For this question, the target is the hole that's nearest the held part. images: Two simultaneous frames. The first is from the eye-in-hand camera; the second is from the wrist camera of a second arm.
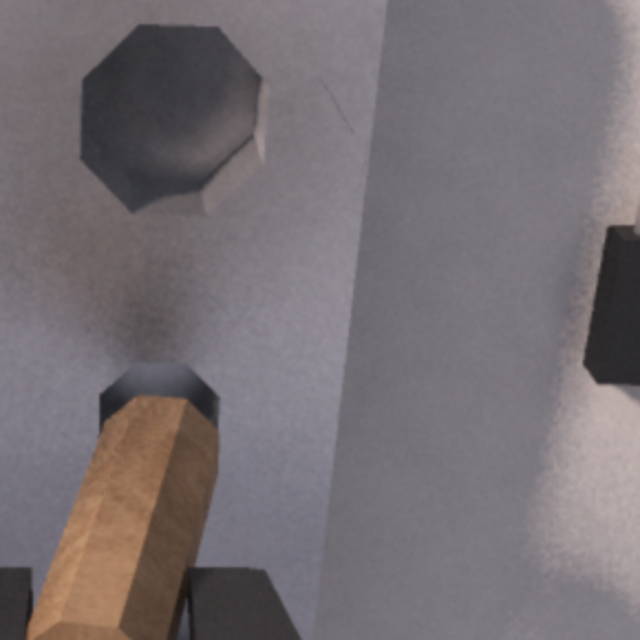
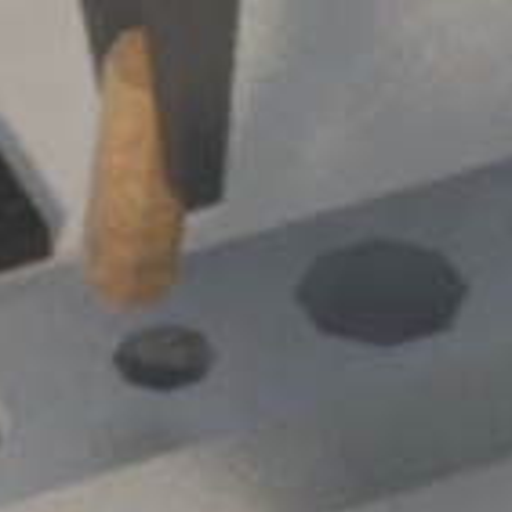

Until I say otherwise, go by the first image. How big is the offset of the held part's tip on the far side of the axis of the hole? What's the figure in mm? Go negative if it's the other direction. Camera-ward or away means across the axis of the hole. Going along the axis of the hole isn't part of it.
-4
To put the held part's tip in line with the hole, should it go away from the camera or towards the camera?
away
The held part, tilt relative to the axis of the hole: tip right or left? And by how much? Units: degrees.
right, 11°
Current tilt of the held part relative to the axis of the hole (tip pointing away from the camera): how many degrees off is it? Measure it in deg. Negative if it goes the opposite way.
-6
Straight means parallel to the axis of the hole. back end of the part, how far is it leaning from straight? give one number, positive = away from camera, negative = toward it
+6°
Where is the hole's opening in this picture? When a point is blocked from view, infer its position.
x=158, y=418
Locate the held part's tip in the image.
x=162, y=447
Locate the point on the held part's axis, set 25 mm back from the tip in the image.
x=113, y=603
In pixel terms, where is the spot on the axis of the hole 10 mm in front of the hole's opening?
x=161, y=459
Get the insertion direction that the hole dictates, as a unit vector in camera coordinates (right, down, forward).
[0.00, -0.52, 0.86]
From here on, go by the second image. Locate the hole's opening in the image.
x=164, y=357
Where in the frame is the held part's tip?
x=126, y=273
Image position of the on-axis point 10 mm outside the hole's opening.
x=159, y=298
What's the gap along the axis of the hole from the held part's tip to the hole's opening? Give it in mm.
16 mm
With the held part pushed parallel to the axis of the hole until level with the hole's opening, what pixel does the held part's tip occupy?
x=135, y=367
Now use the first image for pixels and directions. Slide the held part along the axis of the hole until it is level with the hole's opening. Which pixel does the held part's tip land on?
x=157, y=382
